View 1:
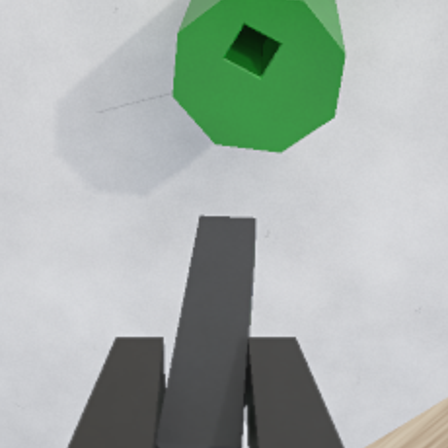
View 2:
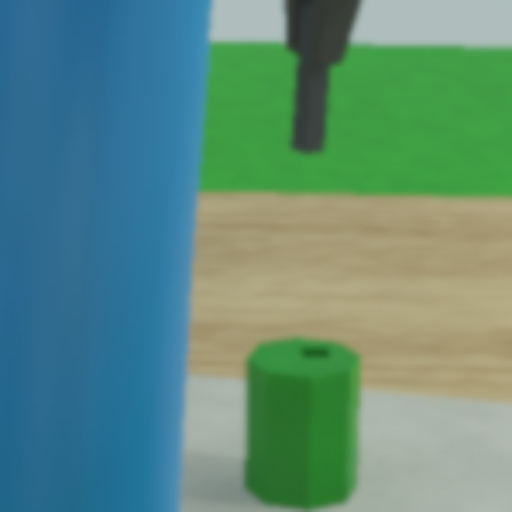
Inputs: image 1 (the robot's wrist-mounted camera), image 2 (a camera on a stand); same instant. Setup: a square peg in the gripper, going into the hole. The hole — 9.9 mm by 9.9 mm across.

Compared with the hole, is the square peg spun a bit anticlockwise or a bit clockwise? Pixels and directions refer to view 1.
anticlockwise
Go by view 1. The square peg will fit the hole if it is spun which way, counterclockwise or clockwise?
clockwise
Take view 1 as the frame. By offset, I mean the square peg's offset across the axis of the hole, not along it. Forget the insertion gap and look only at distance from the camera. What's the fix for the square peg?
Move it toward the camera.
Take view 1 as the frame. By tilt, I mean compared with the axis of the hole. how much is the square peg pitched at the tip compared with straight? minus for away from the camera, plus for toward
-3°
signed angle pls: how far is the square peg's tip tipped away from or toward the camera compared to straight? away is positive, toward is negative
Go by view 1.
+3°
